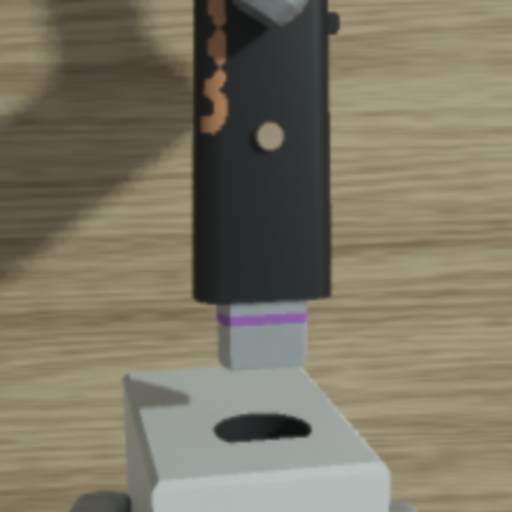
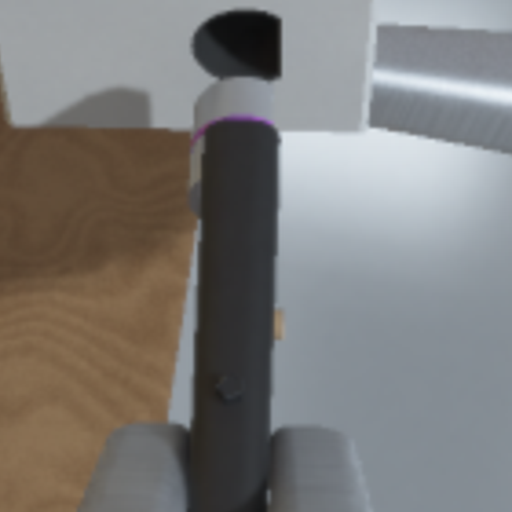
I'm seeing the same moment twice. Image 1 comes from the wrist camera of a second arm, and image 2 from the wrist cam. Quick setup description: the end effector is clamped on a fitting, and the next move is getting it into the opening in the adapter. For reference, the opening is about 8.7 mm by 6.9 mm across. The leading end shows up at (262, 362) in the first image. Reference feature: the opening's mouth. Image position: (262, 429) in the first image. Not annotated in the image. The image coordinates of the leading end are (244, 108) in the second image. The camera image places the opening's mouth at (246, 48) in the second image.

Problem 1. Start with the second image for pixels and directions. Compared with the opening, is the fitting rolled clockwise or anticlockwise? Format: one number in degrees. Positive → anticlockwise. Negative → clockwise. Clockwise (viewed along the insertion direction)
0
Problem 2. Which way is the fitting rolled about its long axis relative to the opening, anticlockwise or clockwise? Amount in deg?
0°
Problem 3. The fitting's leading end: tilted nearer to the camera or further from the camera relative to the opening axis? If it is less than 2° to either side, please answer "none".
none
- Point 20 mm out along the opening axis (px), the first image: (261, 215)
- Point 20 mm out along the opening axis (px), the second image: (238, 245)
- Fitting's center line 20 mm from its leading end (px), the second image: (235, 318)
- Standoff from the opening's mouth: 6.6 mm
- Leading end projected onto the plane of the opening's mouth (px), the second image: (246, 48)
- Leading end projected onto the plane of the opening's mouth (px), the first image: (262, 429)
